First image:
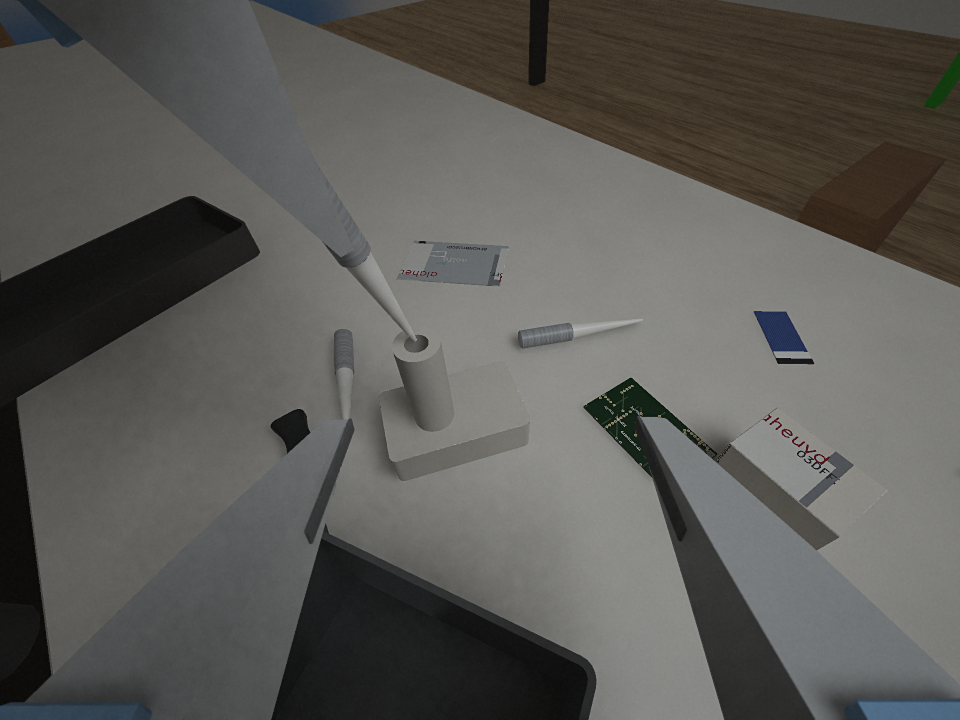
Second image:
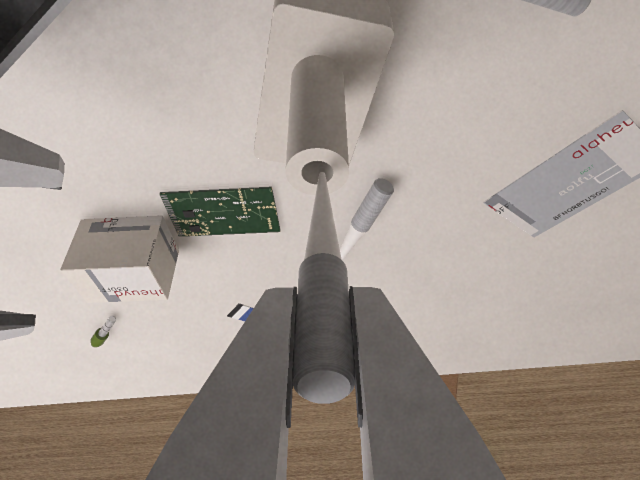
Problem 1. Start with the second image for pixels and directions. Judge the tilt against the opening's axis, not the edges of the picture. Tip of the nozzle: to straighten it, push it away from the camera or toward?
Toward
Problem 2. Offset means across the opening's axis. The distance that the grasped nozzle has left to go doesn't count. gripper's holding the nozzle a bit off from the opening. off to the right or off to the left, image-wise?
to the right
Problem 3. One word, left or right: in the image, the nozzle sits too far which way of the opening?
right
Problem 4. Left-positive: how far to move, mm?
2 mm
